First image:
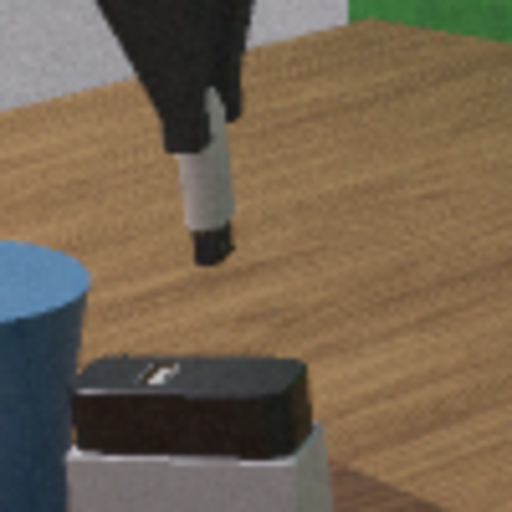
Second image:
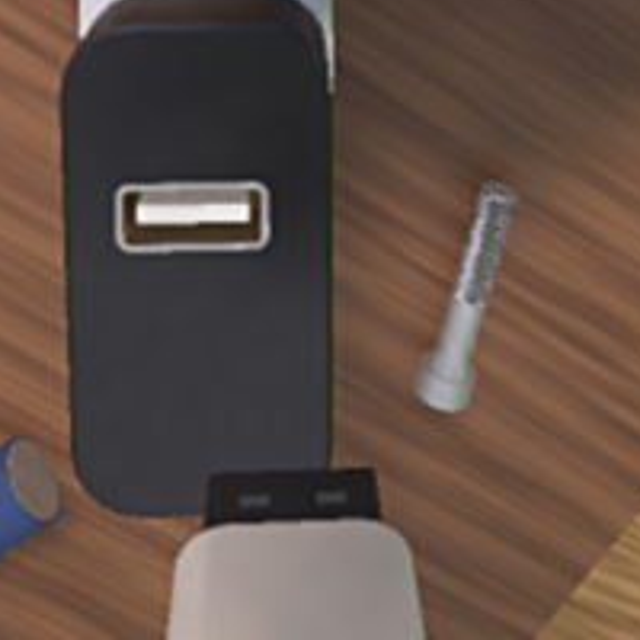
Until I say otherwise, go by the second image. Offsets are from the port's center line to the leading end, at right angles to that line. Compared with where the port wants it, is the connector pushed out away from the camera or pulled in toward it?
Pushed out
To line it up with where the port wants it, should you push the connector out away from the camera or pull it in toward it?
Pull in
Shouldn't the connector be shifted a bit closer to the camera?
Yes
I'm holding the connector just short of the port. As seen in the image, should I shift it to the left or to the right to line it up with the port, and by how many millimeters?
To the left, 11.0 mm
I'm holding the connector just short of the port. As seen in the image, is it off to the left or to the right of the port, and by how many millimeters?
To the right, 11.0 mm
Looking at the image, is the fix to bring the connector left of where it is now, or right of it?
The fix is to bring it left.
